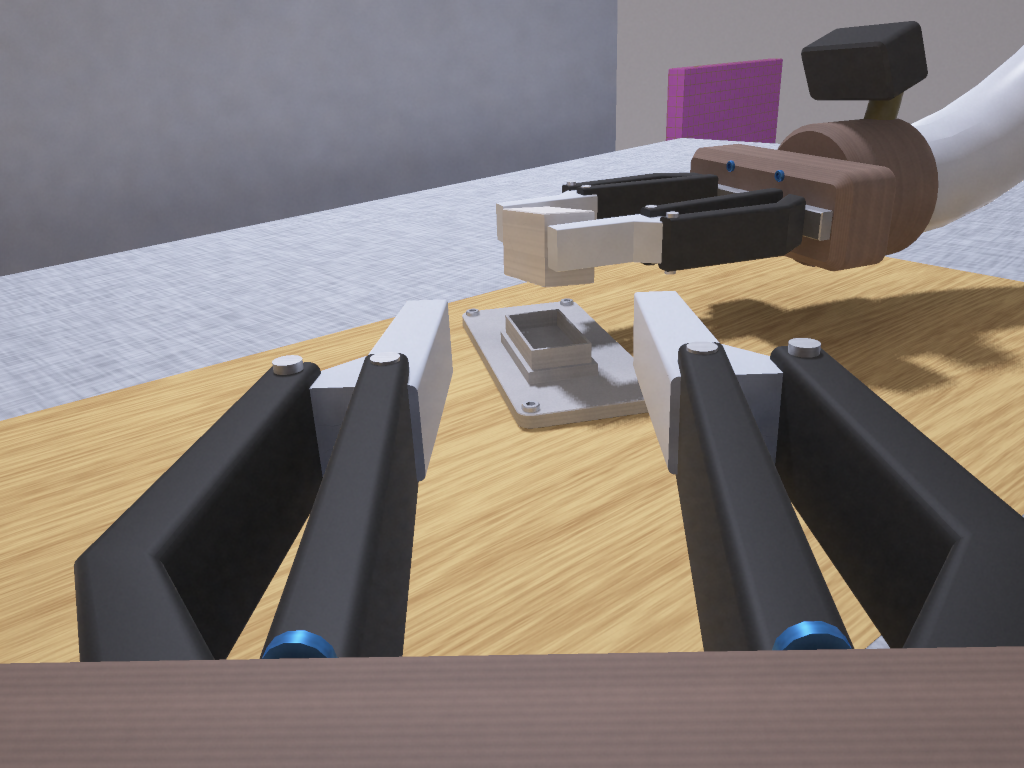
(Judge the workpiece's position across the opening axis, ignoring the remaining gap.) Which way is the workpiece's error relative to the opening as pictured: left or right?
Right
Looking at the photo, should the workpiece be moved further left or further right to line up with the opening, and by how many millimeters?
Further left, 0.9 mm
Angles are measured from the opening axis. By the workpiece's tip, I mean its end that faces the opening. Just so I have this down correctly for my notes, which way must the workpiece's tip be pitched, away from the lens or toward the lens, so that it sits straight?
Away
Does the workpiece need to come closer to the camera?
Yes.
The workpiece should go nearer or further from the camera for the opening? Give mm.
Nearer, 5.3 mm.
